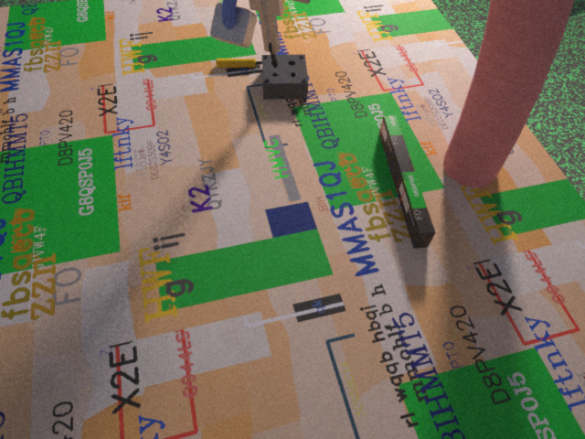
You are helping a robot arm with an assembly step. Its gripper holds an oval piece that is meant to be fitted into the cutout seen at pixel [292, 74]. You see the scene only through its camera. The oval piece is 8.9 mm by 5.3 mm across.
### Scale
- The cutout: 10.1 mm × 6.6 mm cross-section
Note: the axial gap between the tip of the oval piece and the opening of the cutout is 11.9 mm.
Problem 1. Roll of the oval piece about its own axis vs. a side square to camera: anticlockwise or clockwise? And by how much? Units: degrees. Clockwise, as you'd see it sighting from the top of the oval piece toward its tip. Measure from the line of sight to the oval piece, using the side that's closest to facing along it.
Hard to tell from this view: somewhere between 63° clockwise and 5° clockwise. A closer look or another angle would help.

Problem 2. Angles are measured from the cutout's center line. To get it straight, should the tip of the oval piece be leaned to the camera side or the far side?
Lean it 17° to the camera side.

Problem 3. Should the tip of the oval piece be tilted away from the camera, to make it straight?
No

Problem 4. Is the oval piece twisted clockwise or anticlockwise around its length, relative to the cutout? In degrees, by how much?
Hard to tell from this view: somewhere between 71° clockwise and 14° clockwise. A closer look or another angle would help.

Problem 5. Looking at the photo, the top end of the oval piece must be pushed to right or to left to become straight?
right

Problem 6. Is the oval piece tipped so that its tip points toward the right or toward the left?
Its tip points toward the right.

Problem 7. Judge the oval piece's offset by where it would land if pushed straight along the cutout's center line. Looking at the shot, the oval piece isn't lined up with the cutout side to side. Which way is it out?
Left

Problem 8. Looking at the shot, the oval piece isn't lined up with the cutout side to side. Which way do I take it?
Right
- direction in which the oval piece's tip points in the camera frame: [0.13, 0.31, 0.94]
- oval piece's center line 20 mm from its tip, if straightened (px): (275, 53)
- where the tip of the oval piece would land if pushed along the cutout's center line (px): (275, 72)
